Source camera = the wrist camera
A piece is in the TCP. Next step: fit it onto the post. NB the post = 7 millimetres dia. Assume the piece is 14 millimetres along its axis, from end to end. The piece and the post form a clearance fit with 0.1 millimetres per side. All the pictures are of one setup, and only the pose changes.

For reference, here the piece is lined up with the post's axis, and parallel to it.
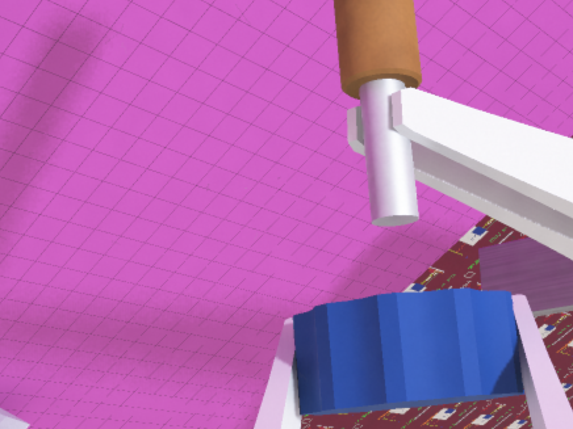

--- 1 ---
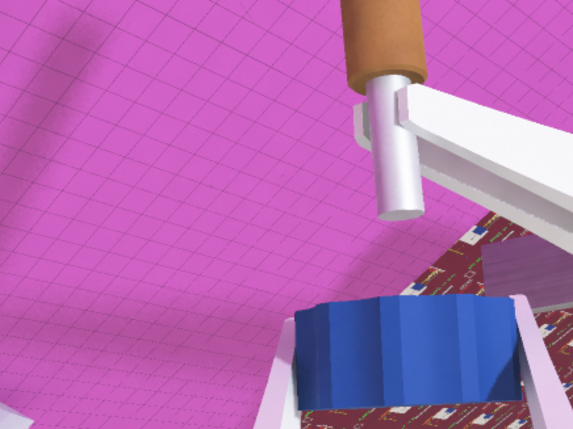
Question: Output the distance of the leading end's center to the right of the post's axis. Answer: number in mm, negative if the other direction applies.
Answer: -0.7
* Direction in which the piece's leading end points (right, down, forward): [-0.05, -0.98, 0.21]

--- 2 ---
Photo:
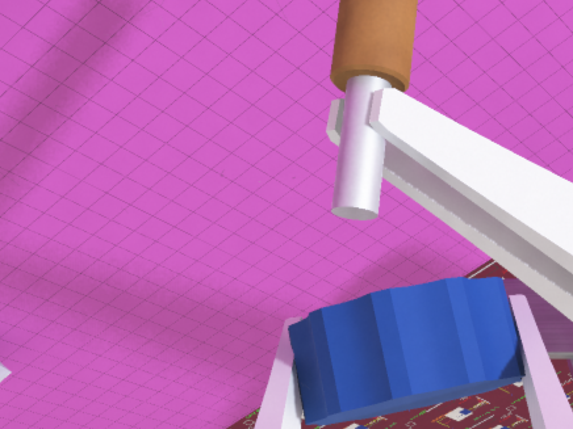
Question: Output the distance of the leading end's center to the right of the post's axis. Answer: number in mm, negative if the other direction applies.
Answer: 7.8
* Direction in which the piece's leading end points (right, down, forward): [-0.21, -0.94, 0.26]

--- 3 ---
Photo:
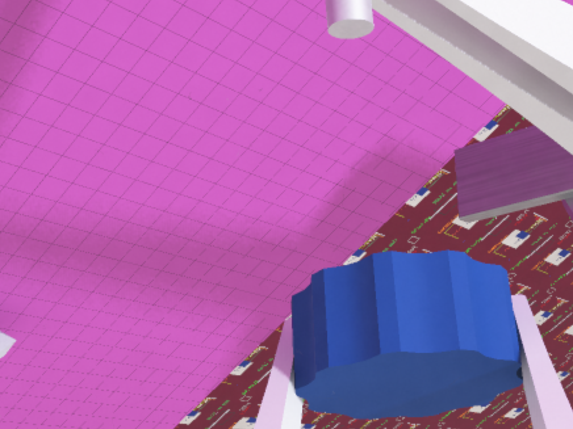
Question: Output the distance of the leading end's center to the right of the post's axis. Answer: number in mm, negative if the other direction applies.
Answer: 3.8
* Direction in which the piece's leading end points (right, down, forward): [-0.08, -0.89, 0.46]

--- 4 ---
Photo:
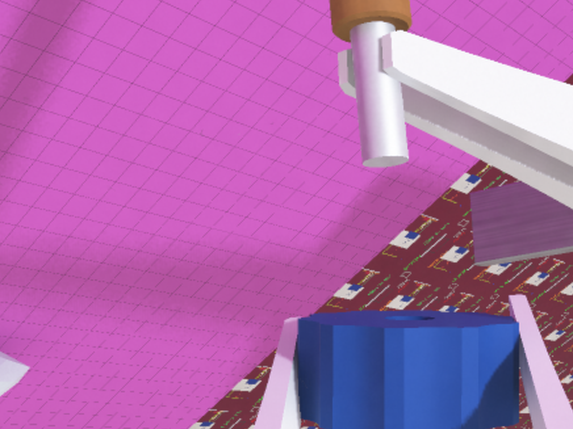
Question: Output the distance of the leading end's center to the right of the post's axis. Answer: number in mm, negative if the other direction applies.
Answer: 1.2
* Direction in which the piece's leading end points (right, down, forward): [0.01, -1.00, 0.03]
